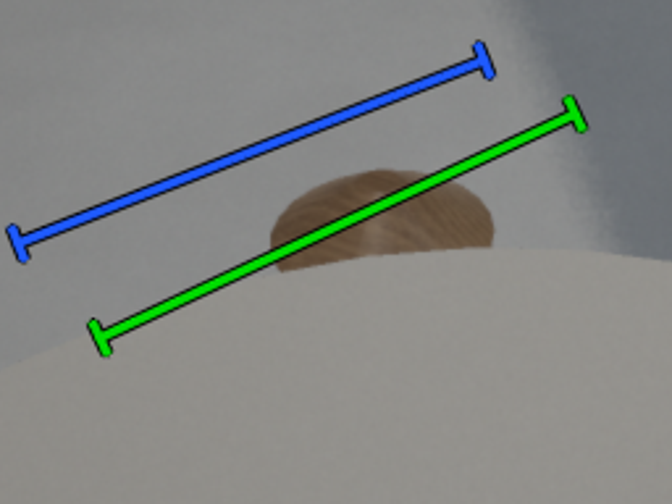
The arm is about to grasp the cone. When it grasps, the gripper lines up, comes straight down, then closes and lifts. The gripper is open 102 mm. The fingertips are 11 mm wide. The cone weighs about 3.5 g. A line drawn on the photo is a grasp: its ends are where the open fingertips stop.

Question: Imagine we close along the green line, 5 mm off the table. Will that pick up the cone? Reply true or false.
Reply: false
